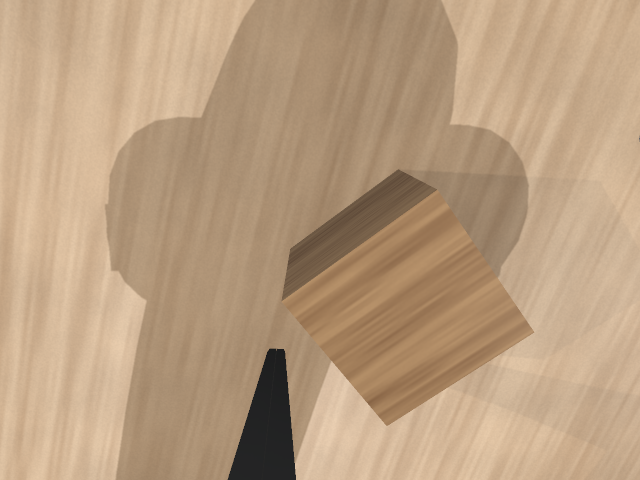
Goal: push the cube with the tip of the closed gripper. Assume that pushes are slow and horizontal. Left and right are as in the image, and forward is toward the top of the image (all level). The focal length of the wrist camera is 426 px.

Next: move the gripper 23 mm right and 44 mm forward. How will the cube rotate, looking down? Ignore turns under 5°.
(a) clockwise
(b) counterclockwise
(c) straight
a

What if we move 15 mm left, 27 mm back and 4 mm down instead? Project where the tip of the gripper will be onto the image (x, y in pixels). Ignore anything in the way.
(237, 414)
